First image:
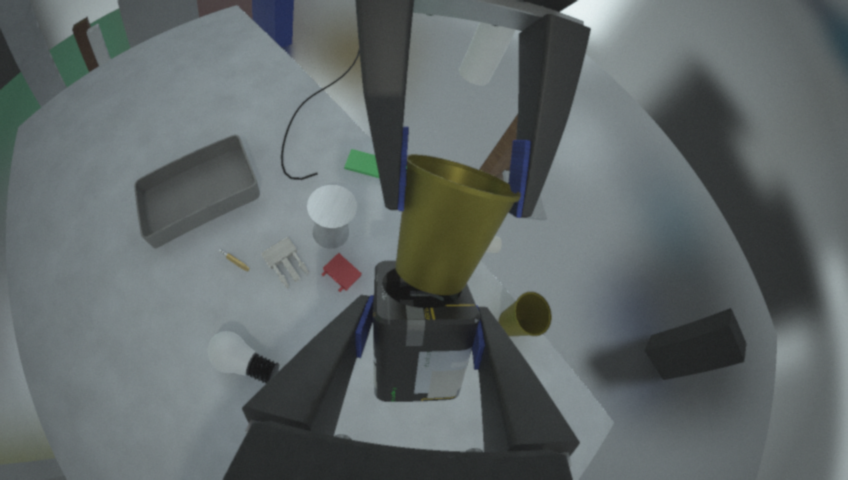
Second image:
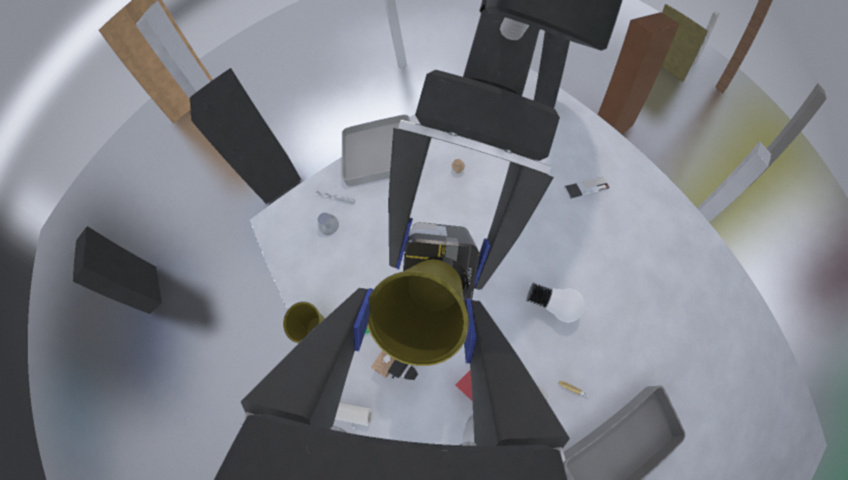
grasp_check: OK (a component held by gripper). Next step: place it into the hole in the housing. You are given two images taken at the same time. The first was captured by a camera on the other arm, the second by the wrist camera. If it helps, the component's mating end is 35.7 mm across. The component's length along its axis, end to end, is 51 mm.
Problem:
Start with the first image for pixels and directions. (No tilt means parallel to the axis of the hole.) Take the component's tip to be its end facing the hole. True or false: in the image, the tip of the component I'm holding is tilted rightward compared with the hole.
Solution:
False
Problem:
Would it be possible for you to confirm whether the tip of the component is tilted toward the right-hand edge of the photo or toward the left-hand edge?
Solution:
It is tilted toward the left-hand edge.
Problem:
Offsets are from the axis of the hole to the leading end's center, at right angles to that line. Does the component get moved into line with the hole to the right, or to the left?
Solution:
left
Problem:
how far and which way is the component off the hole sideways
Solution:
4 mm right
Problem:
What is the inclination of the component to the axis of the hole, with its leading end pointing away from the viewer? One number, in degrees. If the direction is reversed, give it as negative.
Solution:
-1
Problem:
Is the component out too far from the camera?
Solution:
No
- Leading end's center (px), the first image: (430, 273)
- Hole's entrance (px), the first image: (422, 283)
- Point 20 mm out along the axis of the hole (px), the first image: (426, 248)
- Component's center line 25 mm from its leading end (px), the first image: (446, 227)
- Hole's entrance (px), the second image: (438, 285)
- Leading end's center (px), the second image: (434, 286)
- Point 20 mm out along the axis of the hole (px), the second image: (439, 297)
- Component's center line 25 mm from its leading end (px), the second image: (426, 301)
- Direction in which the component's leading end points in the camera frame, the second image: [0.23, -0.23, 0.95]
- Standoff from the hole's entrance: 8 mm
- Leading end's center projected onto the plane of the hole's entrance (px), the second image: (434, 281)
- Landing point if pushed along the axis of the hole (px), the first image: (429, 286)
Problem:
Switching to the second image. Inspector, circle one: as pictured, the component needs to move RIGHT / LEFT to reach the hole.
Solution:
Right
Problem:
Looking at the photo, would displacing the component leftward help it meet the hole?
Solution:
No
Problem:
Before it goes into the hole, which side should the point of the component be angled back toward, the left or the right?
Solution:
It should be angled back toward the left.
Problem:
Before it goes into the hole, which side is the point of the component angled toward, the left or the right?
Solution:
It's angled toward the right.
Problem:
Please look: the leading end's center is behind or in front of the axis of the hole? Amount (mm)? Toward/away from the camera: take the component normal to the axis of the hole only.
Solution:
3 mm in front
